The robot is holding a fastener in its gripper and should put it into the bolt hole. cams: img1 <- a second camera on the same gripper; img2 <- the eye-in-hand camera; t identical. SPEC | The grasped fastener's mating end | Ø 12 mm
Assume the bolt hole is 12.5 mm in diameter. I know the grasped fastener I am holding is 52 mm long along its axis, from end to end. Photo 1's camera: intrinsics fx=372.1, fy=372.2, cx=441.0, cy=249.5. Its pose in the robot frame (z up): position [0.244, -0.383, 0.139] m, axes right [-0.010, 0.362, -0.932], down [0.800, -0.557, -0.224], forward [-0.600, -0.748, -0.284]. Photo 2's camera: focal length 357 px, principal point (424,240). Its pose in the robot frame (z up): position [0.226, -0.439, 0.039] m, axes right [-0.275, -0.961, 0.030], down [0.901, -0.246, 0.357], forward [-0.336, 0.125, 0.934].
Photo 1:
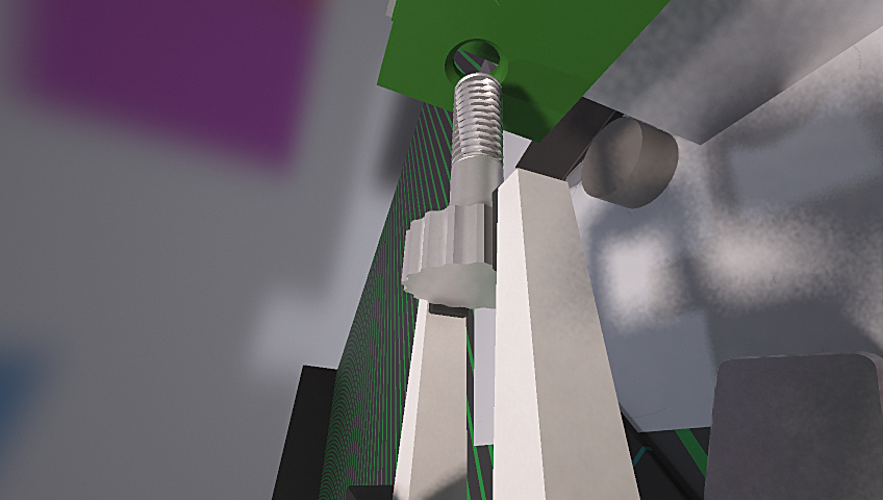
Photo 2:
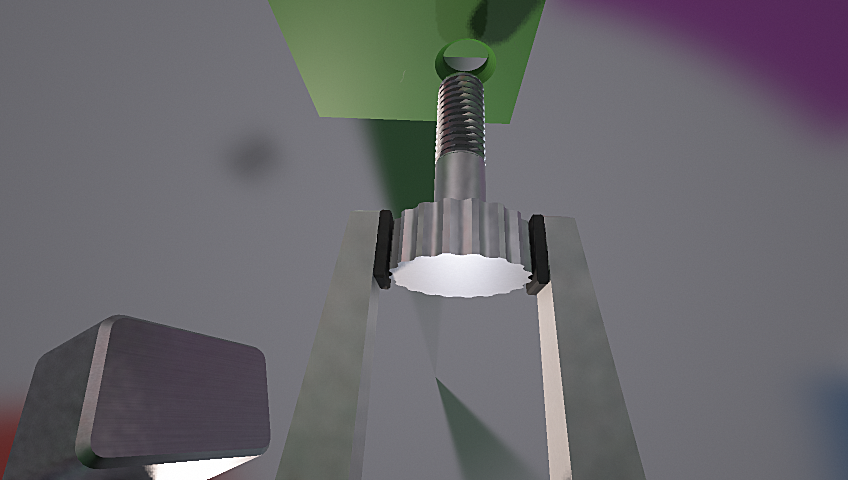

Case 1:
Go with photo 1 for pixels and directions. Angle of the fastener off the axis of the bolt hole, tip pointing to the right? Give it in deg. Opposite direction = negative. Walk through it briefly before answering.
Tip at (478,90)
50 mm back along its center line: (475,281)
If it were straight, that would be at (467,277)
The difference has a component of 8.8 px to the right
At about 5.2 px/mm, that's 8.8 / 5.2 = 1.7 mm
Its back end leans asin(1.7 / 50) = 2° that way, so its tip points to the left
Final answer: -2
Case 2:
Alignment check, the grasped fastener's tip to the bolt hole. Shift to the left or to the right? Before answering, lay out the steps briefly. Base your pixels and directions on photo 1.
Tip at (478,90), bolt hole at (476,68)
Gap along the axis ≈ 8.9 mm
Pushed straight in, it lands at (479,66)
Its miss has a component of 3.3 px to the right
Scale that way ≈ 3.85 px/mm
Offset = 3.3 / 3.85 = 0.9 mm
Final answer: Left
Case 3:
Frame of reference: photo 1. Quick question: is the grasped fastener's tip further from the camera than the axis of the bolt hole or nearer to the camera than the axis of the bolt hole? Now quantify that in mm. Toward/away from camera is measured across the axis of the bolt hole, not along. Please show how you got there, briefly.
Photo 1: tip at (478,90), bolt hole at (476,68)
Photo 2: tip at (460,89), bolt hole at (465,65)
Let g be the gap along the axis, d the offset away from photo 1's camera, and s the offset to the right in photo 1
s ≈ 0.9 mm
In photo 1 it looks 5.0 mm out along the axis: 0.62 g + 0.79 d - 0.01 s = 5.0
In photo 2 it looks 5.6 mm out along the axis: 0.68 g - 0.25 d - 0.69 s = 5.6
Solving: g = 8.9 mm, d = -0.7 mm
Final answer: Nearer, 0.7 mm
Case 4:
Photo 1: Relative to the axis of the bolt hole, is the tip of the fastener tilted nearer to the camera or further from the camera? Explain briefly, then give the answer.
If it were straight, the fastener would be seen about 41° from end-on
It's seen about 43° from end-on
Its back end leans 43 - 41 = 2° further from the camera, so its tip points nearer to the camera
Final answer: Nearer
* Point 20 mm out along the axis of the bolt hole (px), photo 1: (472,126)
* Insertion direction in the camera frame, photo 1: [0.08, -0.90, 0.43]
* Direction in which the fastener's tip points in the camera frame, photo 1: [0.05, -0.92, 0.40]
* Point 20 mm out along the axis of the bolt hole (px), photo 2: (462,125)
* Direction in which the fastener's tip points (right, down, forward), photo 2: [0.05, -0.92, 0.40]
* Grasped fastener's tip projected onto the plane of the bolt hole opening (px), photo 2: (462,63)
